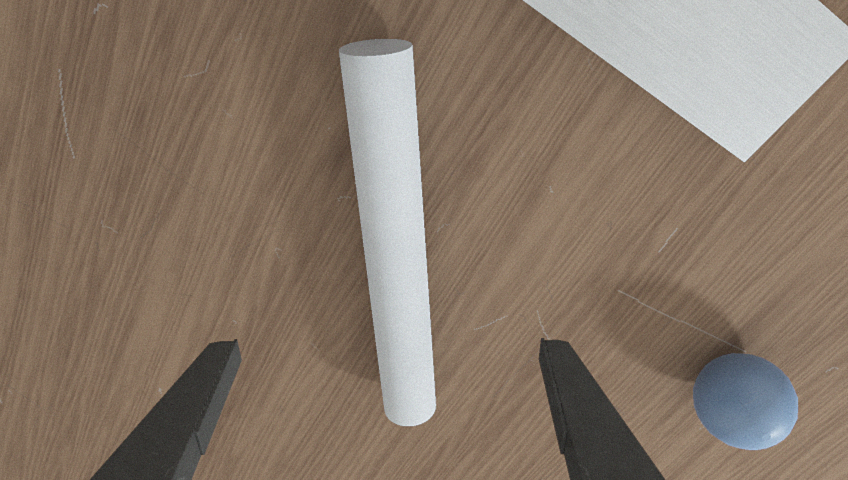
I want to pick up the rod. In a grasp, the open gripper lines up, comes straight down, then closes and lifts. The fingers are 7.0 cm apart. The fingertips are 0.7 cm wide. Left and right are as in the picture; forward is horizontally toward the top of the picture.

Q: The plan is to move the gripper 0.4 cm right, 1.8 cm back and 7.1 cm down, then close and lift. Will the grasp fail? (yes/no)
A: no
